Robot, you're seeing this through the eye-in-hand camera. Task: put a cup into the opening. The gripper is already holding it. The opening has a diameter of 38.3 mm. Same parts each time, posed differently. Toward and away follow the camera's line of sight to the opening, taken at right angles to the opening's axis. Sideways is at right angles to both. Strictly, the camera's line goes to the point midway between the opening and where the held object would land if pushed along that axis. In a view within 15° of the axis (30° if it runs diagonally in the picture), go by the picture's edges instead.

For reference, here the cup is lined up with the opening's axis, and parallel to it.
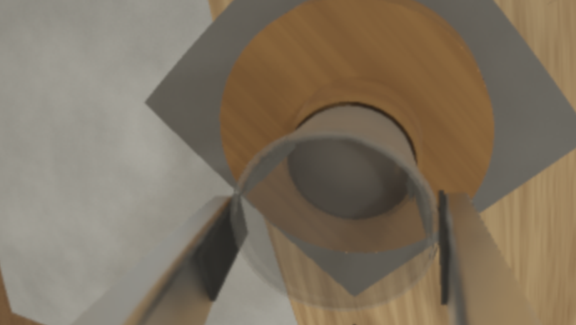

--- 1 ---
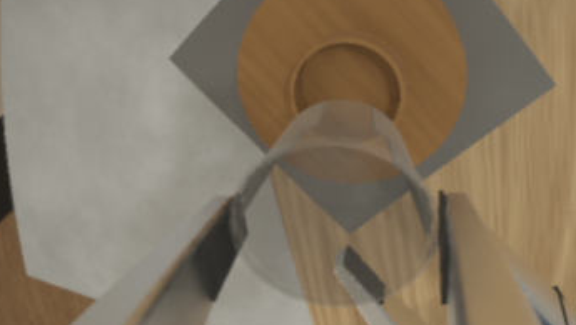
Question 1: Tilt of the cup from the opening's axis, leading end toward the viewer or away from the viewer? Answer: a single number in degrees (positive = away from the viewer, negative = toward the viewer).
-4

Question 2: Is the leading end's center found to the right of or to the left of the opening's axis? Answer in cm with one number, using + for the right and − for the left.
0.6

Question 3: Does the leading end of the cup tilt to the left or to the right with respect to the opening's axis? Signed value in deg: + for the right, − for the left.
-6

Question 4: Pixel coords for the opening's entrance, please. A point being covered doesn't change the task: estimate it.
x=346, y=95

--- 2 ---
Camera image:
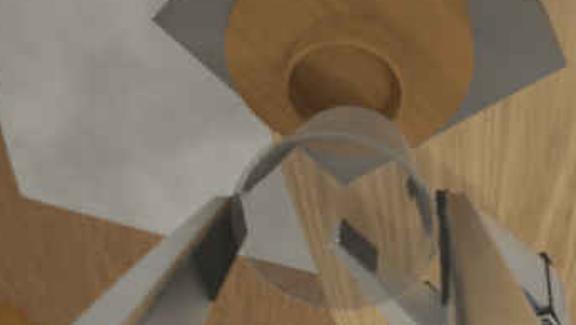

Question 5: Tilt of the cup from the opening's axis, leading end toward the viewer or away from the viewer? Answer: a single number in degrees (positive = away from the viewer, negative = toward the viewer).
16

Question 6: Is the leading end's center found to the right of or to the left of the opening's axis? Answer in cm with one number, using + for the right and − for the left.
0.7

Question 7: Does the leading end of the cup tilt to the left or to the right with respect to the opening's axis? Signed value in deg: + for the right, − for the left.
3

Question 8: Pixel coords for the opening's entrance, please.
x=343, y=94

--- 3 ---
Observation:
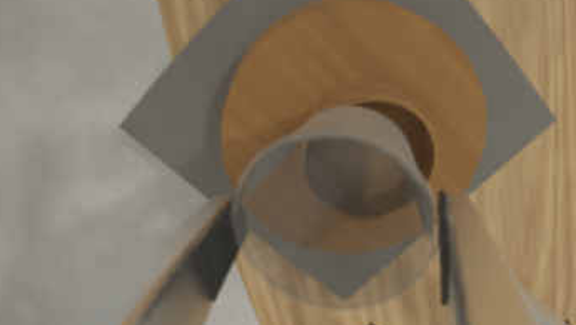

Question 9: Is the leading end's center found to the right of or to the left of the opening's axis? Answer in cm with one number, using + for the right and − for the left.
-0.6

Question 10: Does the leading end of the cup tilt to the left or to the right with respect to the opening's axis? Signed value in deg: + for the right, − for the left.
14

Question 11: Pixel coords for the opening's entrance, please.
x=373, y=161

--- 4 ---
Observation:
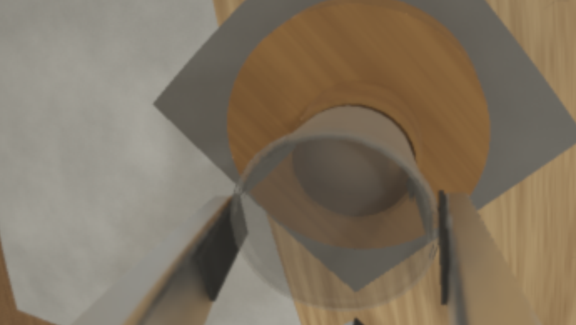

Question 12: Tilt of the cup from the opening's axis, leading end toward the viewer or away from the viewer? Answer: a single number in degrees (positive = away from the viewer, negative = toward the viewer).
0

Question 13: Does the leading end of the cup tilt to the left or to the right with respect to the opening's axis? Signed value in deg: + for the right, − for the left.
0

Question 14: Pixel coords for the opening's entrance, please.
x=353, y=163

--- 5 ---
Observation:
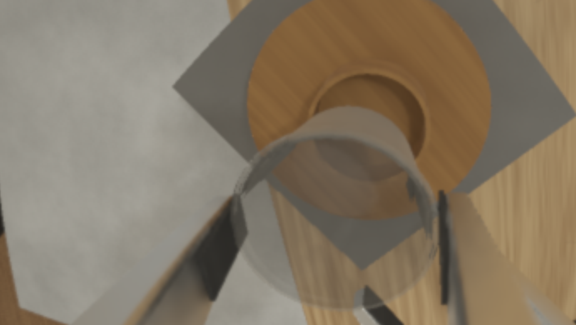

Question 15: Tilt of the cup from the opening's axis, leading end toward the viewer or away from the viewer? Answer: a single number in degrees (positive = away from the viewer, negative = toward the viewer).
-3

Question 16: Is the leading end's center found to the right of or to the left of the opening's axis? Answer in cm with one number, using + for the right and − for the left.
-0.3

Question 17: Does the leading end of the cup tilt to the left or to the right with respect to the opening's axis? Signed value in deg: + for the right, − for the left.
1

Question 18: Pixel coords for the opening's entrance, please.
x=368, y=129

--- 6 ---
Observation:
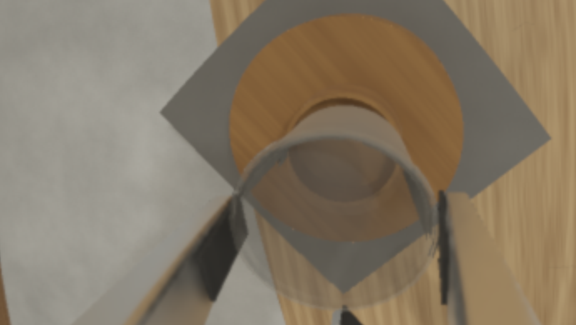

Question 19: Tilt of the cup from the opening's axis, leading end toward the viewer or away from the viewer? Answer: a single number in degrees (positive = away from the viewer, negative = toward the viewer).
-6

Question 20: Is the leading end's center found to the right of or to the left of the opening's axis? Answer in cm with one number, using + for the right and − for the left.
0.2

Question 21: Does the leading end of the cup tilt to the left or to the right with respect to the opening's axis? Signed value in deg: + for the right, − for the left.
-3

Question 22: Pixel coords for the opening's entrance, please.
x=342, y=151

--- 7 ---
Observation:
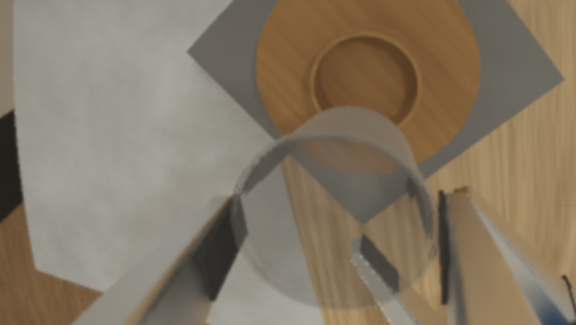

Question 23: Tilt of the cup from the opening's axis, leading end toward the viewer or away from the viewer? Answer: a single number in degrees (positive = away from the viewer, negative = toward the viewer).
0

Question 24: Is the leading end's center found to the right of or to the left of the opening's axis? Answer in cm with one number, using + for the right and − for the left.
0.3

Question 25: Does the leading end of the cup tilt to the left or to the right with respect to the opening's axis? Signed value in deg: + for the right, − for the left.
0

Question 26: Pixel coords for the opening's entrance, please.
x=365, y=86
